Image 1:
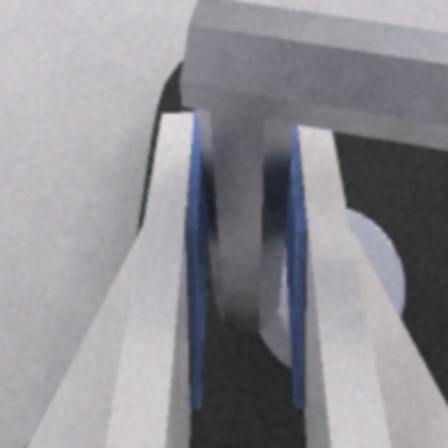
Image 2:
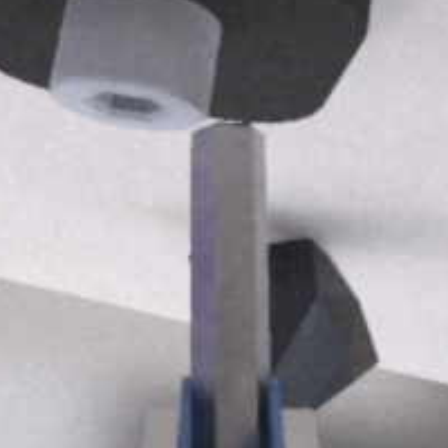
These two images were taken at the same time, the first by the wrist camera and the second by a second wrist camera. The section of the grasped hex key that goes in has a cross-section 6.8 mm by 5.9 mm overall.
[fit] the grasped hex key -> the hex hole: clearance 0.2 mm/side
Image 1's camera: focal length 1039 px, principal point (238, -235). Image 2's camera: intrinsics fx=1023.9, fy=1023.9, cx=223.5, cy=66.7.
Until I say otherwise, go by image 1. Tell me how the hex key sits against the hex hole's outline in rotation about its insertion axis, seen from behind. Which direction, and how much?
Clockwise, 5 degrees

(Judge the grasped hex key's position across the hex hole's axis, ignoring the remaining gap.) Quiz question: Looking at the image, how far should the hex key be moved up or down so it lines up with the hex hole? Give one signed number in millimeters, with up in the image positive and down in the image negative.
+2.8 mm

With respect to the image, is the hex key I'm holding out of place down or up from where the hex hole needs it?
down

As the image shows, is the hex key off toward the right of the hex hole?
No

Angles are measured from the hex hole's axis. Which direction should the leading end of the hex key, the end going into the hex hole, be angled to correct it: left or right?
left
